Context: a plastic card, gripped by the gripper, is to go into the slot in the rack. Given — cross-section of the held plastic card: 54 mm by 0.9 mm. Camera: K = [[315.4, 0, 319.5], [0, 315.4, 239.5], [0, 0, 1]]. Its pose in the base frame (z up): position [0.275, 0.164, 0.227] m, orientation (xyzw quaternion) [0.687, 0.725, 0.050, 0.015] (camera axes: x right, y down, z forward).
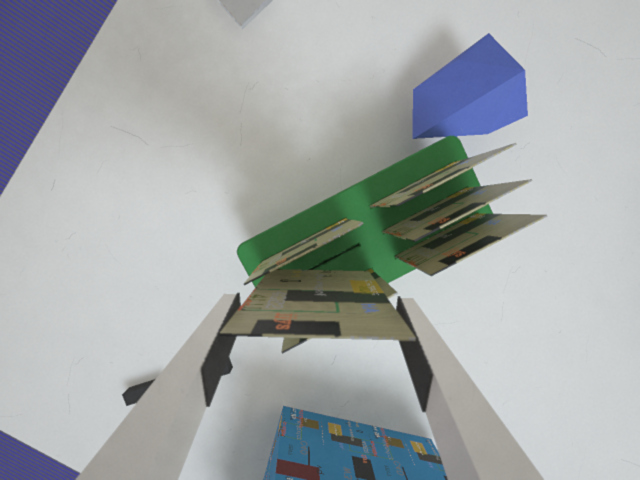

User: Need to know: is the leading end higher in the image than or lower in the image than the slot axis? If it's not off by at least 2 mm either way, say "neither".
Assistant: neither
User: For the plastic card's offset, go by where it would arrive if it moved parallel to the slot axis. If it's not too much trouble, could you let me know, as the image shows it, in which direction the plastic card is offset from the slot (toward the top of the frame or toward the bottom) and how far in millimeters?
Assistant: Toward the bottom of the frame, 1.1 mm
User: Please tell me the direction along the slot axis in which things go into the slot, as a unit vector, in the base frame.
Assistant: [0.00, 0.00, -1.00]
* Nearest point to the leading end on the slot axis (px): x=317, y=268
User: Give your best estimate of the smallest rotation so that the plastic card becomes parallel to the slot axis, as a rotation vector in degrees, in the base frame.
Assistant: [-3, -1, 0]
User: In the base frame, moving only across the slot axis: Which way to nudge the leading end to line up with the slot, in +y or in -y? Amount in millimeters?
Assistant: 0.9 mm -y
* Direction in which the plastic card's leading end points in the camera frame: [0.00, -0.11, 0.99]
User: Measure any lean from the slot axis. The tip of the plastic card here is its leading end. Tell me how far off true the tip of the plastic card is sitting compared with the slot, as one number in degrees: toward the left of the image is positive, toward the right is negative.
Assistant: -3°
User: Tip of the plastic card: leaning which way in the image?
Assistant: Right
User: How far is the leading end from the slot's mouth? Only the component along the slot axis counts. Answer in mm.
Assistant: Can't tell exactly from nearly end-on: about 0 to 19 mm. A look from the side would settle it.
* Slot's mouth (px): x=317, y=266
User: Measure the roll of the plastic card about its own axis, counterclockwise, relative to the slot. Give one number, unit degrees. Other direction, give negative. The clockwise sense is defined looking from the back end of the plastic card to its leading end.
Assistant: -29
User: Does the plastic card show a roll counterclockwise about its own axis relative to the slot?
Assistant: No
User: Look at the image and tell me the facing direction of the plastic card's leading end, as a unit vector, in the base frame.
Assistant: [-0.02, 0.05, -1.00]
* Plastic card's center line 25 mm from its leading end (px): x=319, y=282
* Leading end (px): x=319, y=270
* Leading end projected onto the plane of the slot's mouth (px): x=318, y=268
